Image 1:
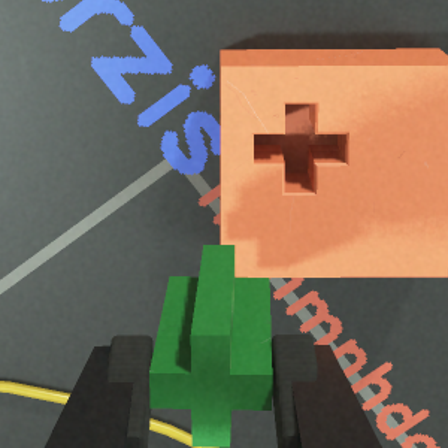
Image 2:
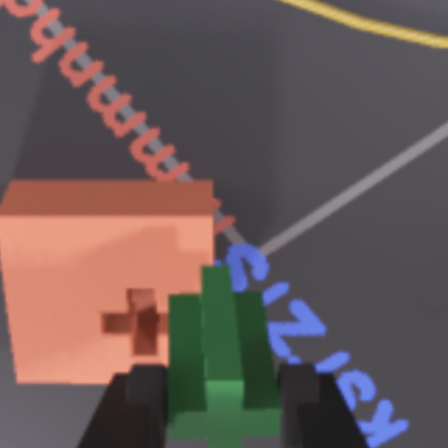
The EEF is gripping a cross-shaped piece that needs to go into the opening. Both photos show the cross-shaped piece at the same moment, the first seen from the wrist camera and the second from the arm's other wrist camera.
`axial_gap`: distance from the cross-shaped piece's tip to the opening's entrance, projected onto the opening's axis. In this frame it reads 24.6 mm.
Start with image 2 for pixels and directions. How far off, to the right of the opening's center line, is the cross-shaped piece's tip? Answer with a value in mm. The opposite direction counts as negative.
15.6
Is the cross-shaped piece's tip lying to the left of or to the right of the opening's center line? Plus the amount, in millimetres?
15.6 mm right
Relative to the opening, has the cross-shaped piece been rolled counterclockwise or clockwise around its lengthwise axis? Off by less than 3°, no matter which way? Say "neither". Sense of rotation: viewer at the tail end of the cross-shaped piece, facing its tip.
neither
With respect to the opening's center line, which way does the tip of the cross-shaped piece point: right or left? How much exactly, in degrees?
3° left
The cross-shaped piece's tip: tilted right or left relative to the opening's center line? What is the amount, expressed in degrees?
3° left
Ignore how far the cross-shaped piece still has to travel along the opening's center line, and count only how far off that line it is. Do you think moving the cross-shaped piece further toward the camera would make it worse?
Yes
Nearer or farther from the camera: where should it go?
farther
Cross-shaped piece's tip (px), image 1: (219, 291)
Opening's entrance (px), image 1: (300, 149)
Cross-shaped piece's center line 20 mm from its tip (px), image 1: (215, 338)
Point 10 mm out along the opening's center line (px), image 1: (304, 163)
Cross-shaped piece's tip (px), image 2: (215, 304)
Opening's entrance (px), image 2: (143, 324)
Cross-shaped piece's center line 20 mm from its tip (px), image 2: (219, 362)
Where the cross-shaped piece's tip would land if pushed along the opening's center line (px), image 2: (215, 246)
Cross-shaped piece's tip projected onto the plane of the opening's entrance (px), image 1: (218, 245)
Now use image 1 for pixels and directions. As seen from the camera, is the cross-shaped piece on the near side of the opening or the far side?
far
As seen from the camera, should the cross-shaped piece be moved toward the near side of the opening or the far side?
near
